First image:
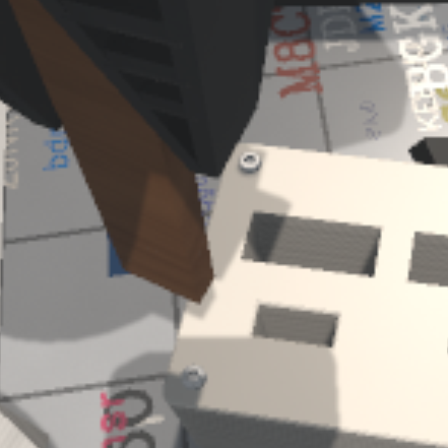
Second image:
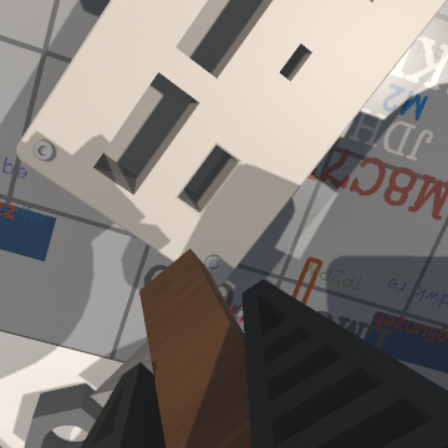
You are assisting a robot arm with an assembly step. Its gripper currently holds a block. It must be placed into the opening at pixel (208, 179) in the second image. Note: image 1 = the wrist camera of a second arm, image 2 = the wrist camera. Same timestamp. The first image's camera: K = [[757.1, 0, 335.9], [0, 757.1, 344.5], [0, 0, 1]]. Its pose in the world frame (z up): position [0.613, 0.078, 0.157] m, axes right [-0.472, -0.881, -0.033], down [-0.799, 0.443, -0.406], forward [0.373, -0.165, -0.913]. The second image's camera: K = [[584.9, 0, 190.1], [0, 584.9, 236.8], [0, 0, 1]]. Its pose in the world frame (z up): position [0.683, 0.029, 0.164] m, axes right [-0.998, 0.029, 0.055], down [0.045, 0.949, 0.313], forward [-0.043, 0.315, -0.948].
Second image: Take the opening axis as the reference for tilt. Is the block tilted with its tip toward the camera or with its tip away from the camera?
It's tilted 3° with its tip away from the camera.
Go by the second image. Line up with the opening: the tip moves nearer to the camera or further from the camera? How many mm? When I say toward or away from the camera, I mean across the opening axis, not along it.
15.2 mm nearer
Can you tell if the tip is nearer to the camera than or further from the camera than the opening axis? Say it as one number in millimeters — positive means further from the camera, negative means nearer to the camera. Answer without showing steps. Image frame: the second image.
15.2
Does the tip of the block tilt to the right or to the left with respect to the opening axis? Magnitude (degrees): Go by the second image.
6° left
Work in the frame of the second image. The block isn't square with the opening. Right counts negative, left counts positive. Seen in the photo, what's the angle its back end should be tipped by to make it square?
6°
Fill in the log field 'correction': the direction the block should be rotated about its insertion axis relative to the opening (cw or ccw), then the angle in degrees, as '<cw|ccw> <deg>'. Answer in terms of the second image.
ccw 15
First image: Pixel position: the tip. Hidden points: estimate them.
(169,275)
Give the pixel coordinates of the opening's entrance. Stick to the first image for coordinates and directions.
(294,324)
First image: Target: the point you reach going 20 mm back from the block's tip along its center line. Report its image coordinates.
(150,211)
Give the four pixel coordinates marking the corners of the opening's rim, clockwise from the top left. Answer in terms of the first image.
(258,303), (338,314), (332,346), (250,334)
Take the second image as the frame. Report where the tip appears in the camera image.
(172,277)
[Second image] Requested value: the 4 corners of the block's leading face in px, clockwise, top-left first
(142,290), (189,250), (202,265), (155,304)
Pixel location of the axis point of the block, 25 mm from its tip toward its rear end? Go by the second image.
(188,322)
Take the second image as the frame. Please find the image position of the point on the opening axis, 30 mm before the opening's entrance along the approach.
(221,215)
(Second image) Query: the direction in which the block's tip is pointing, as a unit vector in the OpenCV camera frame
[-0.14, -0.24, 0.96]
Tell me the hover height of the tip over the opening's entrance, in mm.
18.5
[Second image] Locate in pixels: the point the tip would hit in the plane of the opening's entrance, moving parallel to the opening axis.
(170,249)
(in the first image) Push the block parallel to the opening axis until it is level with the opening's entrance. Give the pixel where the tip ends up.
(192,323)
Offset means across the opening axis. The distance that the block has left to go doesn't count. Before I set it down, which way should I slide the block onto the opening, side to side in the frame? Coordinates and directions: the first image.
Right
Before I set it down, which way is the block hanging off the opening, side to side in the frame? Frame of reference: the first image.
Left
